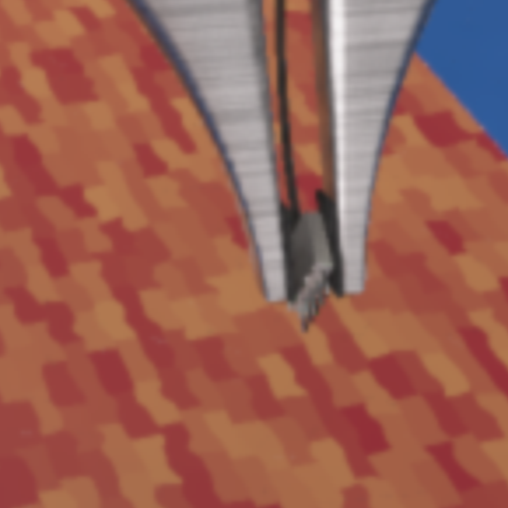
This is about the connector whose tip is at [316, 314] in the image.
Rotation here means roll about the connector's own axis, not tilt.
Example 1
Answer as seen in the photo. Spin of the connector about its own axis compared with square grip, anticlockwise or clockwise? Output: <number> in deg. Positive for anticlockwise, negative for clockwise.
-20
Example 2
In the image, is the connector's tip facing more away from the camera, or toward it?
Toward
